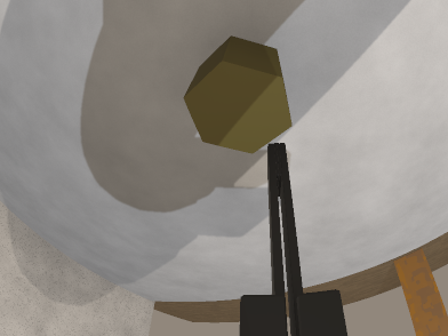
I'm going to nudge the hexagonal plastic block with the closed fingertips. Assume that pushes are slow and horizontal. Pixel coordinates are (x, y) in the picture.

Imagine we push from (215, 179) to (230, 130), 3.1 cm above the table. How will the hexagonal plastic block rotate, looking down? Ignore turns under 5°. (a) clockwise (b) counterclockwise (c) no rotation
c
